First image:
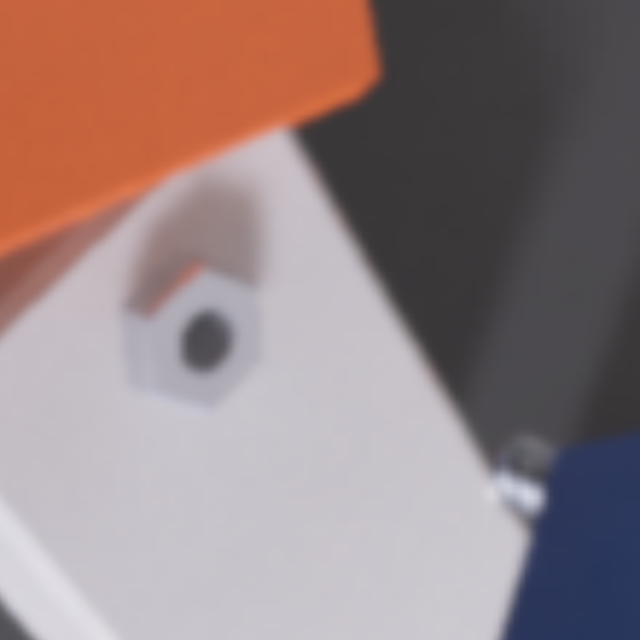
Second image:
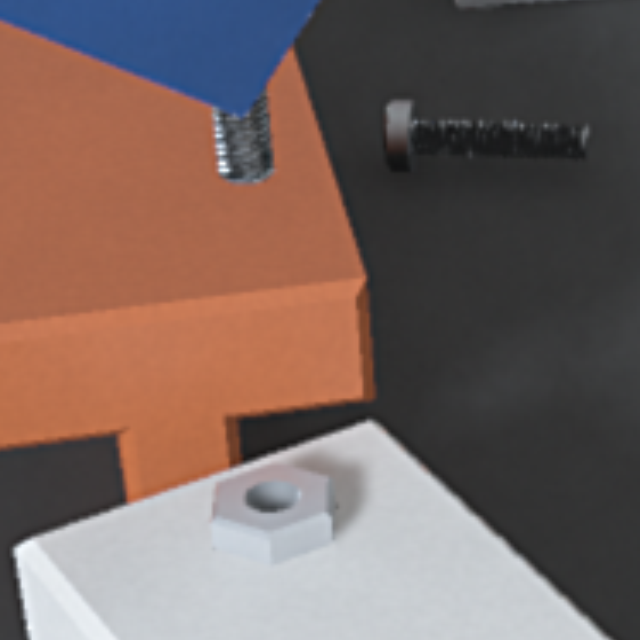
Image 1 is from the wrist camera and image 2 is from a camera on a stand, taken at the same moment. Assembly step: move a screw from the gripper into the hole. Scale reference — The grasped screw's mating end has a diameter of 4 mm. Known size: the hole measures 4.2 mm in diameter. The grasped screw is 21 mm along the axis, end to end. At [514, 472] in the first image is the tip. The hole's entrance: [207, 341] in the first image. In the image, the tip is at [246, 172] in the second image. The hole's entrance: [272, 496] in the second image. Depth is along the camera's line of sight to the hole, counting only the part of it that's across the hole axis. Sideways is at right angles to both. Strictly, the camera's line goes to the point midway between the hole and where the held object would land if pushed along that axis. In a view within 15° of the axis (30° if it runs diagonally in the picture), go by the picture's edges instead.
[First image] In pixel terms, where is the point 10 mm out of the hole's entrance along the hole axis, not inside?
[306, 388]
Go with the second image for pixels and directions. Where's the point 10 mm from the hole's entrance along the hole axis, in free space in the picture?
[260, 382]
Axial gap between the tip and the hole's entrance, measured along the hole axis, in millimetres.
26.9 mm
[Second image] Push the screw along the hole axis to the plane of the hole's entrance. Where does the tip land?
[279, 494]
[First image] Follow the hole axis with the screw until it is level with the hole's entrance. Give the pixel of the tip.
[213, 336]
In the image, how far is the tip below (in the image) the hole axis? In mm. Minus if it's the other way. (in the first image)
-0.4
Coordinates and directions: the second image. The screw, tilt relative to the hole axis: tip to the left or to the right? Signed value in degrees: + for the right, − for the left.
0
